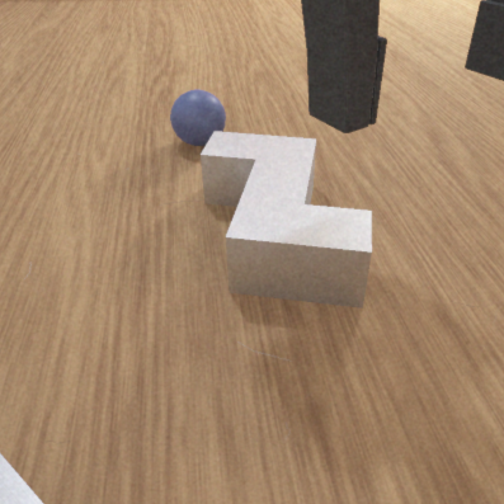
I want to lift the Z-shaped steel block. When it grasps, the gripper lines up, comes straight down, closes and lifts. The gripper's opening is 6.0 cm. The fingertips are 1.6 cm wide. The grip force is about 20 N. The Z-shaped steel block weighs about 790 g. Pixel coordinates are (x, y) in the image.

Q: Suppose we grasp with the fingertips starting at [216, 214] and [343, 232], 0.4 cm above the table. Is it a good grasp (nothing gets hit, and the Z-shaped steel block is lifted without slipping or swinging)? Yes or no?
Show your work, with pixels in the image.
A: Way in: clear.
The fingers overlap it by 2.4 cm from their tips.
Width at the pads: 2.6 cm
Once gripped, the pads press on it head-on.
Weight: about 790 g
Center of mass: [277, 206], 0.1 cm horizontally from the middle of where it's gripped
The pads can hold that.
Answer: Yes
